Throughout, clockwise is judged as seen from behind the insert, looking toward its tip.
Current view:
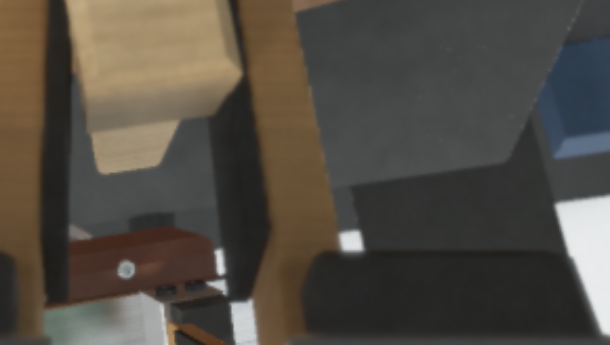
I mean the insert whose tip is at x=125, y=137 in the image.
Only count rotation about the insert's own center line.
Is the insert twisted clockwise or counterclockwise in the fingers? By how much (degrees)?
Counterclockwise, 9 degrees

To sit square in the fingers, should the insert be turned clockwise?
Yes
